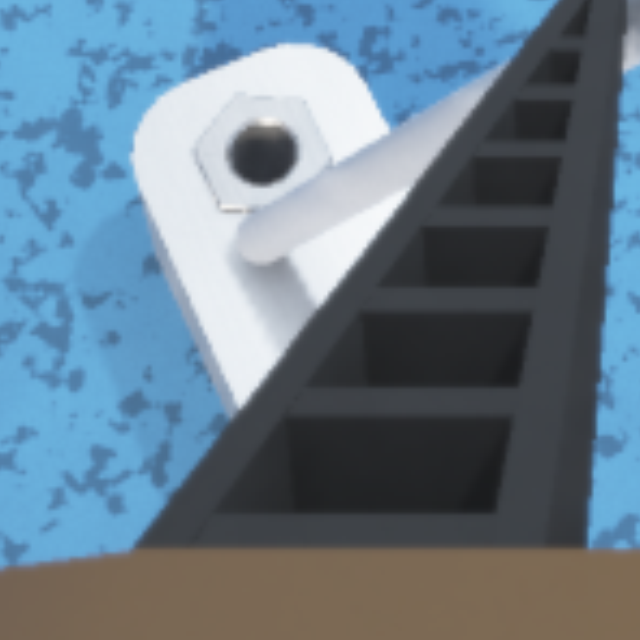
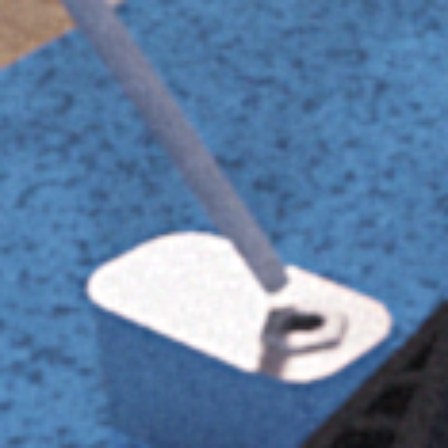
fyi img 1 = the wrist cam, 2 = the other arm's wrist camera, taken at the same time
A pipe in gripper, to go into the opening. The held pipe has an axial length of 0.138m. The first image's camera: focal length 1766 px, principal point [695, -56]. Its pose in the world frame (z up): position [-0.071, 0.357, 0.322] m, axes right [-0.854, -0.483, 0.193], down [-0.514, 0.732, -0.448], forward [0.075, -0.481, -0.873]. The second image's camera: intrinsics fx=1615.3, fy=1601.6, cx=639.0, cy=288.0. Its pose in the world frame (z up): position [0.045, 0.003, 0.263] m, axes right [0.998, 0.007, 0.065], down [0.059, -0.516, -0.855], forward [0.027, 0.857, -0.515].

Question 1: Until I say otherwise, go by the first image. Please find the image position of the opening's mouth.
[263, 151]

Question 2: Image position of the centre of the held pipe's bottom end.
[260, 238]

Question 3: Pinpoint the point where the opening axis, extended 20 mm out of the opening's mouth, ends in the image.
[259, 99]

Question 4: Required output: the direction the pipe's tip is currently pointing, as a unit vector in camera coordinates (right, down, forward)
[-0.59, 0.35, 0.72]

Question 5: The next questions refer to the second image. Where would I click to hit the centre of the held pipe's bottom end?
[277, 286]

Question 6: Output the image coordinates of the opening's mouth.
[303, 321]

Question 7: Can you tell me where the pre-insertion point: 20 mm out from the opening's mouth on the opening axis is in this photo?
[298, 238]

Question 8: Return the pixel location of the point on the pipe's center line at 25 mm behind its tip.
[220, 201]

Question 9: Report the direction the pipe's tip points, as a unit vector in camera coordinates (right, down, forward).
[0.32, 0.69, 0.65]

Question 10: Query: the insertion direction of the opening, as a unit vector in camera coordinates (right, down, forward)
[-0.06, 0.85, 0.52]

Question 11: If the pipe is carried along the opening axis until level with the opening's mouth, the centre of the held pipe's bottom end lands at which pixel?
[277, 292]

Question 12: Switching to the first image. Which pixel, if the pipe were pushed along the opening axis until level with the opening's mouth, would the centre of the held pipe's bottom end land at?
[260, 242]

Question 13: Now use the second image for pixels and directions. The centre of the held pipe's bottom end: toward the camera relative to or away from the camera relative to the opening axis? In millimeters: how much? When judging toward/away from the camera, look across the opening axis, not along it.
12.2 mm away

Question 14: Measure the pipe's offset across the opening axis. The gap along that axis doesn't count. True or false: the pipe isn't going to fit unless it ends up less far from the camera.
True

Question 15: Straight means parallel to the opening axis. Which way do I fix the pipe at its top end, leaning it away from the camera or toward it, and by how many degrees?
Away from the camera, 7°

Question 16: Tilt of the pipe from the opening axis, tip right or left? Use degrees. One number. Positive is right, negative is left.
24

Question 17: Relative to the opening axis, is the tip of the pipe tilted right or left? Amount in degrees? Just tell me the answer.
24° right
